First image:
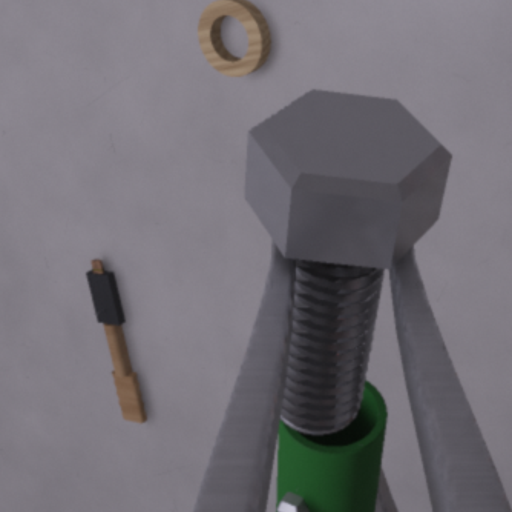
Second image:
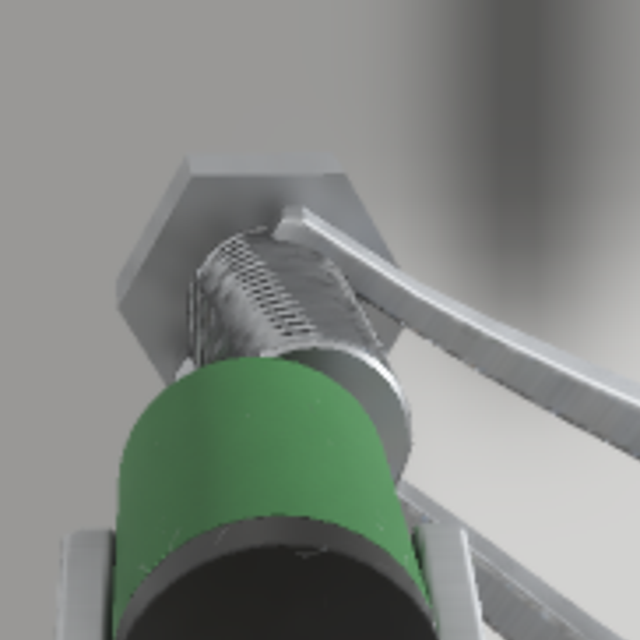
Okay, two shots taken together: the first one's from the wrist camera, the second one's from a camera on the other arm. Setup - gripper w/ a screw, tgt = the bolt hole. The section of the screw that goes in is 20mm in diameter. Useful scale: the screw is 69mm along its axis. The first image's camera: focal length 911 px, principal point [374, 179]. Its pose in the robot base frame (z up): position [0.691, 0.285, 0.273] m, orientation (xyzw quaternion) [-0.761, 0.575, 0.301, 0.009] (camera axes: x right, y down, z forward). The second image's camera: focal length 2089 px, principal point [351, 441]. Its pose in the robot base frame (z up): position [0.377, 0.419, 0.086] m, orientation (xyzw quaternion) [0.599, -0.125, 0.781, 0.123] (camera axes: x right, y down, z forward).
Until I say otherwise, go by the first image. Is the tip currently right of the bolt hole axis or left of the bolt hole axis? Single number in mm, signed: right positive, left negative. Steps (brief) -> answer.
Tip at [315, 400], bolt hole at [333, 409]
Gap along the axis ≈ 8.3 mm
Pushed straight in, it lands at [314, 425]
Its miss has a component of 18.4 px left
Scale that way ≈ 4.46 px/mm
Offset = 18.4 / 4.46 = 4.1 mm
Answer: -4.1
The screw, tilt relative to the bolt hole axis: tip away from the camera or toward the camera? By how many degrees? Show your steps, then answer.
Tip at [315, 400]
50 mm back along its center line: [340, 218]
If it were straight, that would be at [327, 217]
The difference has a component of 0.3 px away from the camera
At about 3.32 px/mm, that's 0.3 / 3.32 = 0.1 mm
Its tail end leans asin(0.1 / 50) = 0° that way
Answer: 0 degrees
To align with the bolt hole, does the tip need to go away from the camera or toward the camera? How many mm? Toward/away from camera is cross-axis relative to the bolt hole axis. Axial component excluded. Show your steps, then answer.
The first image: tip at [315, 400], bolt hole at [333, 409]
The second image: tip at [313, 439], bolt hole at [253, 484]
Let g be the gap along the axis, d the offset away from the first image's camera, and s the offset to the right in the first image
s ≈ -4.1 mm
In the first image it looks 1.8 mm out along the axis: 0.65 g + 0.76 d + 0.01 s = 1.8
In the second image it looks 6.2 mm across the axis (right is positive): -0.8 d - 0.6 s = 6.2
Solving: g = 8.3 mm, d = -4.7 mm
Answer: Away, 4.7 mm
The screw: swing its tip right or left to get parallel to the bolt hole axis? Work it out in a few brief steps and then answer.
Tip at [315, 400]
50 mm back along its center line: [340, 218]
If it were straight, that would be at [327, 217]
The difference has a component of 13.6 px right
At about 5.4 px/mm, that's 13.6 / 5.4 = 2.5 mm
Its tail end leans asin(2.5 / 50) = 3° that way, so its tip points left
Answer: Right
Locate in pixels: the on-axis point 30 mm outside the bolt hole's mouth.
[341, 312]
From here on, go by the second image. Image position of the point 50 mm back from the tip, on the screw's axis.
[271, 310]
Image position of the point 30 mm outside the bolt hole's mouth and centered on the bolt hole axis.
[240, 379]
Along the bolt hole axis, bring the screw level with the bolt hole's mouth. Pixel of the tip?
[320, 470]
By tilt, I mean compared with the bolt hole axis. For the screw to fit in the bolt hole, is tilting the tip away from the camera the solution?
Yes
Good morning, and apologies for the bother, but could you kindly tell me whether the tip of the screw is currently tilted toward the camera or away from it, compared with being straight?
Toward
